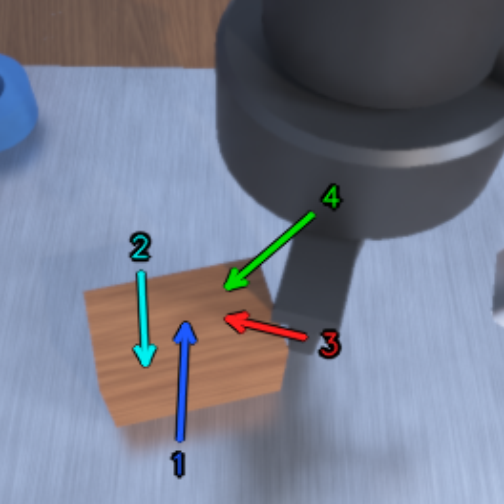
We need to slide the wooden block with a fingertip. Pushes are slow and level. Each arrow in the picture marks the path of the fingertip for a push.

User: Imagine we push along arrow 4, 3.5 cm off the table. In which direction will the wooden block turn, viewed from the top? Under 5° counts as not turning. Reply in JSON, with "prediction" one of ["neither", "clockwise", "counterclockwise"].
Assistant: {"prediction": "neither"}
